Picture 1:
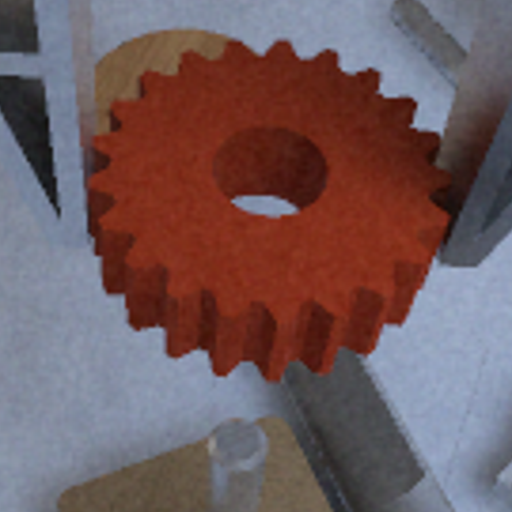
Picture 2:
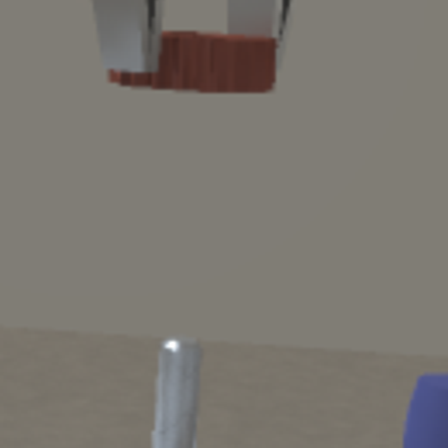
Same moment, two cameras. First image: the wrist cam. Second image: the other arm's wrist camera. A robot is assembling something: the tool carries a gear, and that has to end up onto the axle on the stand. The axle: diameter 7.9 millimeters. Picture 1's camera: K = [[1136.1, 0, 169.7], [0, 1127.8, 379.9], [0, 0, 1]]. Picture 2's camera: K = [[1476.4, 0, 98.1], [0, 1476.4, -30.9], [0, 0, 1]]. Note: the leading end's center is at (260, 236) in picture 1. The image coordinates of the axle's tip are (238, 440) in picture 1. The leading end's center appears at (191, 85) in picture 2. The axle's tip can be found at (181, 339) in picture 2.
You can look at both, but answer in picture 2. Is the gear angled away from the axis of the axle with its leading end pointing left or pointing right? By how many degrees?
1° right
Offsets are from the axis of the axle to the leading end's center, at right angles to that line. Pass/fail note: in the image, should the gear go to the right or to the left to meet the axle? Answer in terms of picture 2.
To the right
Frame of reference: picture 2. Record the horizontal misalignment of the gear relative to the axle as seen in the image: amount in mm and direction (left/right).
1.2 mm left
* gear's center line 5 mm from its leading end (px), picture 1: (265, 203)
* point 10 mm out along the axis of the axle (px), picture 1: (241, 405)
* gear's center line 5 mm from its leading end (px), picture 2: (192, 59)
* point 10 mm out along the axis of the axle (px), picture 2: (184, 285)
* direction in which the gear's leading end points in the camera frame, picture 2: [-0.05, 1.00, -0.01]
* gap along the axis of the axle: 47.2 mm
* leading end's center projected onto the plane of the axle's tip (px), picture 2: (174, 338)
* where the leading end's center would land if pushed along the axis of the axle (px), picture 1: (238, 451)
